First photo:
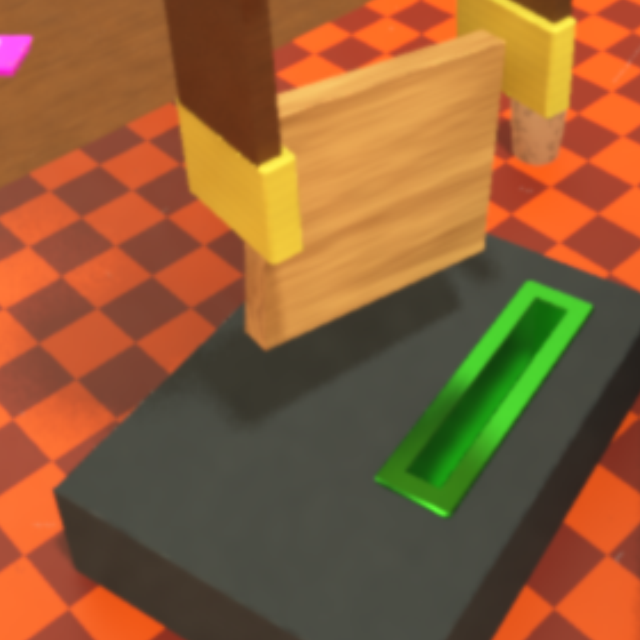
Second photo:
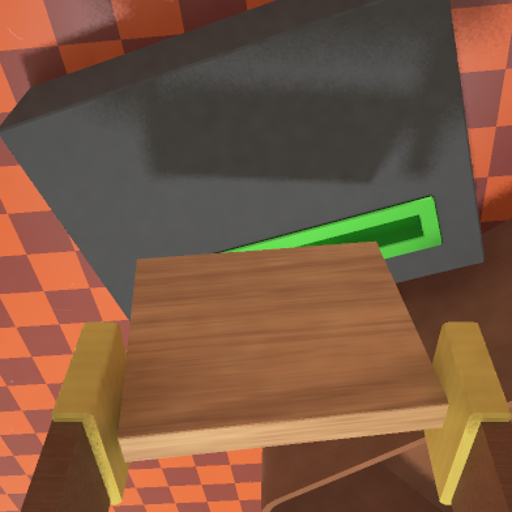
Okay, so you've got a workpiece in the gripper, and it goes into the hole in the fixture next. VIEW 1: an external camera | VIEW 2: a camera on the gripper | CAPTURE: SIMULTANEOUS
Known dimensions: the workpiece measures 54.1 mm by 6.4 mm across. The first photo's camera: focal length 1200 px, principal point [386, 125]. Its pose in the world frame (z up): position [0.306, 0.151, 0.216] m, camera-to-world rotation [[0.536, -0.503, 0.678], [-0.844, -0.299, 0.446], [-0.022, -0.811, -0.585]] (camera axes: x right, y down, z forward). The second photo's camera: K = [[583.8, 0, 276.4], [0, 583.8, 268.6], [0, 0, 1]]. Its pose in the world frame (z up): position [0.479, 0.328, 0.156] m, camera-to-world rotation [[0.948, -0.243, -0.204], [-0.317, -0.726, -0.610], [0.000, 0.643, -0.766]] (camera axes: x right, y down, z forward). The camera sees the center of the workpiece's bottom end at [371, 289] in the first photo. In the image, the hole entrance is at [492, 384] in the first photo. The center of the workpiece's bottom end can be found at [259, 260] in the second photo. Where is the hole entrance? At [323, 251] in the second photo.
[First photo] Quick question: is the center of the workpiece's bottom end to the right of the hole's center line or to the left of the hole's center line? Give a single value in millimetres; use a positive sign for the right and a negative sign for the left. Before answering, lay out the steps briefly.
Leading end at [371, 289], hole at [492, 384]
Gap along the axis ≈ 25.1 mm
Pushed straight in, it lands at [375, 377]
Its miss has a component of 117.2 px to the left
Scale that way ≈ 4.84 px/mm
Offset = 117.2 / 4.84 = 24.2 mm
Final answer: -24.2

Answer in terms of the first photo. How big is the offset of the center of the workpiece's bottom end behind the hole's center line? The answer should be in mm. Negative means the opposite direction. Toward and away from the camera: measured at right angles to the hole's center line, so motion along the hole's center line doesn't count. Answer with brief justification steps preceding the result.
The first photo: leading end at [371, 289], hole at [492, 384]
The second photo: leading end at [259, 260], hole at [323, 251]
Let g be the gap along the axis, d the offset away from the first photo's camera, and s the offset to the right in the first photo
s ≈ -24.2 mm
In the first photo it looks 16.8 mm out along the axis: 0.67 g + 0.74 d + 0.05 s = 16.8
In the second photo it looks 0.7 mm out along the axis: 0.62 g - 0.52 d + 0.58 s = 0.7
Solving: g = 25.1 mm, d = 1.6 mm
Final answer: 1.6

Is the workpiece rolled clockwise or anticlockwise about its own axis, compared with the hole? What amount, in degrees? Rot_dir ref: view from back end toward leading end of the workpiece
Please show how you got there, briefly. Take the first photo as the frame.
Across its leading end, its midline runs from [255, 341] to [473, 243]
Matched to the hole, that would run from [289, 364] to [441, 226]
So it's rolled about 18° clockwise
Final answer: 18° clockwise

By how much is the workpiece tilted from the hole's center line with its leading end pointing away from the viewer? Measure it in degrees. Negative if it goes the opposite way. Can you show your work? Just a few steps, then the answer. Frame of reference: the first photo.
If it were straight, the workpiece would be seen about 46° from end-on
It's seen about 53° from end-on
Its back end leans 53 - 46 = 7° away from the viewer, so its leading end points toward the viewer
Final answer: -7

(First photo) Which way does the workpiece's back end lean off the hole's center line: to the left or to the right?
Right

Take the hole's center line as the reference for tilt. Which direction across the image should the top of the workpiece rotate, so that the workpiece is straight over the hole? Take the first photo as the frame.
Left
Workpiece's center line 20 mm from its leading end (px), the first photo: [376, 203]
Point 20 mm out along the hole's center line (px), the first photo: [495, 315]
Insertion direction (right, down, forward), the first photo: [0.02, 0.81, 0.58]
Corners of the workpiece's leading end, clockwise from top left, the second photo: [137, 258], [375, 240], [373, 263], [141, 281]
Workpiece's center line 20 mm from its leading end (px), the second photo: [269, 319]
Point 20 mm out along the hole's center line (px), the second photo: [328, 300]
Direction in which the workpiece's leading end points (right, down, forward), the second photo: [-0.12, -0.60, 0.79]
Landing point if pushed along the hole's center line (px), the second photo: [261, 200]
